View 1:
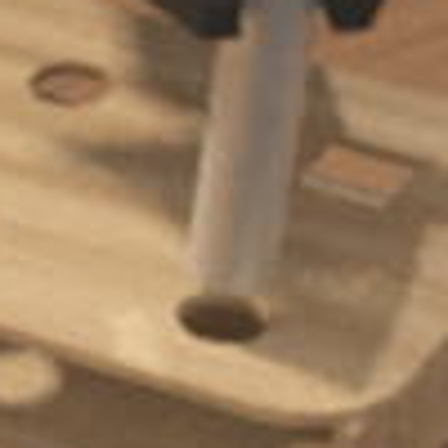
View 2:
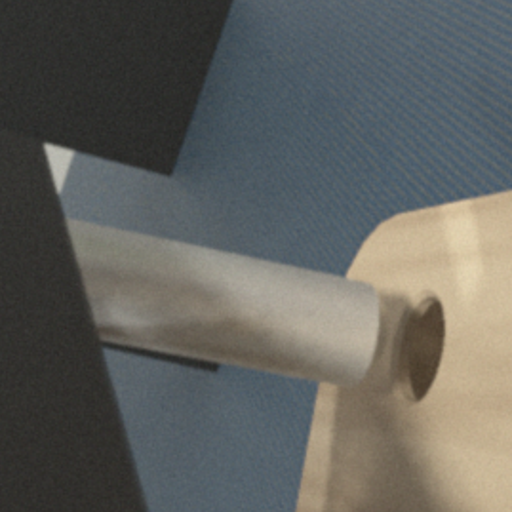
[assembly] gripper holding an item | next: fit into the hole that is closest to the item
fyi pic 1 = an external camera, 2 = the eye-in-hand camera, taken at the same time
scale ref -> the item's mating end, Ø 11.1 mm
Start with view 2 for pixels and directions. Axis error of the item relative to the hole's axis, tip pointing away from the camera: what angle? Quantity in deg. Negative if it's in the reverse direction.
-4
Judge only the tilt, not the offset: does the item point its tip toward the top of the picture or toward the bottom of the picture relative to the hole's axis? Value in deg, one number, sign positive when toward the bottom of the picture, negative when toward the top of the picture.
-2
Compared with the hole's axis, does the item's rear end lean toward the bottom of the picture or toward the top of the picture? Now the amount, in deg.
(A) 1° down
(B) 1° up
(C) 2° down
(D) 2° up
C
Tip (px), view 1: (228, 281)
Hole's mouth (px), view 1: (225, 316)
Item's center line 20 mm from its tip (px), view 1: (250, 146)
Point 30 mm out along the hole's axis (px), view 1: (240, 112)
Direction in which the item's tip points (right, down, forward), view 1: [-0.08, 0.74, 0.66]
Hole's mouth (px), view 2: (416, 347)
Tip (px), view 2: (373, 337)
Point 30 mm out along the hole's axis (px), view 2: (159, 285)
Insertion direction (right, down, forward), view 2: [0.91, 0.30, 0.29]
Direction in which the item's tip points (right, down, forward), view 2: [0.94, 0.26, 0.24]
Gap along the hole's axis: 5.3 mm
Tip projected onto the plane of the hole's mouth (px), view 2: (416, 348)
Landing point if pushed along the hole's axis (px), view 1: (225, 316)
